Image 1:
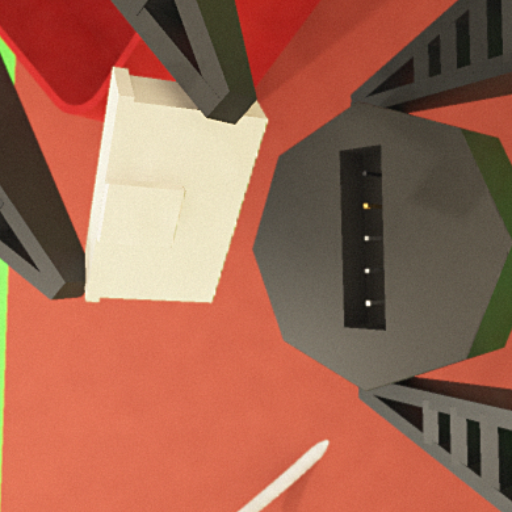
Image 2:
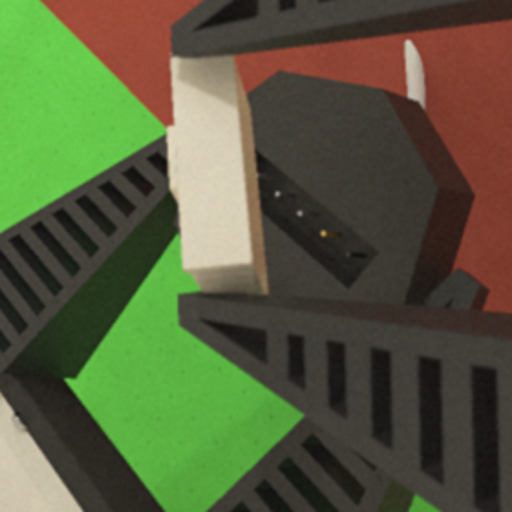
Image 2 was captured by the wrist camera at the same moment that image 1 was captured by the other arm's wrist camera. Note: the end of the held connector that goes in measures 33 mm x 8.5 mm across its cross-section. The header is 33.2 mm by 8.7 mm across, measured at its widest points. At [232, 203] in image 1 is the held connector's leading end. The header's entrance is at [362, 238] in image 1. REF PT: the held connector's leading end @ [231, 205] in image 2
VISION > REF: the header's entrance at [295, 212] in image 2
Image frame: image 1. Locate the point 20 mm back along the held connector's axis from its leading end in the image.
[102, 192]

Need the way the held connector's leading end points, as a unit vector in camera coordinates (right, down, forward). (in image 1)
[0.96, 0.07, 0.27]

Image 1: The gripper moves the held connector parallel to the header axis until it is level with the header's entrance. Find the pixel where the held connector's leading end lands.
[346, 208]

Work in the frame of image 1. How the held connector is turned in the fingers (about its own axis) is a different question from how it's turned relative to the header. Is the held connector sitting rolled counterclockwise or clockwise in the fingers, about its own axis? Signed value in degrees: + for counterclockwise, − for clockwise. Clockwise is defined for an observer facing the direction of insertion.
7

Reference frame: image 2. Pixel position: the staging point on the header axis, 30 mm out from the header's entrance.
[202, 200]

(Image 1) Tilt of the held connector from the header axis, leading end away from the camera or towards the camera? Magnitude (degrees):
towards, 29 degrees

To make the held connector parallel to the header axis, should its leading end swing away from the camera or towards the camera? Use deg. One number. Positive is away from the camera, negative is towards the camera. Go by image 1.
29

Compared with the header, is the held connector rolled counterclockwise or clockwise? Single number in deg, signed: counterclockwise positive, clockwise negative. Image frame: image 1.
-39

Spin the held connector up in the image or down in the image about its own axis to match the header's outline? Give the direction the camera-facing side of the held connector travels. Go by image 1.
up

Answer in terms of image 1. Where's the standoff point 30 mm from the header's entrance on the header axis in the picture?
[254, 239]

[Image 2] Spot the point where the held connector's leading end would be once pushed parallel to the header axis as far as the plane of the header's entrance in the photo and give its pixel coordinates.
[328, 217]

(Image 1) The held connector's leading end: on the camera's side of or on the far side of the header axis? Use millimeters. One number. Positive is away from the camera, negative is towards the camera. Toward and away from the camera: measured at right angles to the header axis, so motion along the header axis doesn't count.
4

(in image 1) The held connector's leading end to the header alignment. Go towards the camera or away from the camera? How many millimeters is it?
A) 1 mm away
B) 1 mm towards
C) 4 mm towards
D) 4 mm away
C

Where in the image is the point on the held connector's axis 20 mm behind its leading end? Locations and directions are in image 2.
[209, 151]
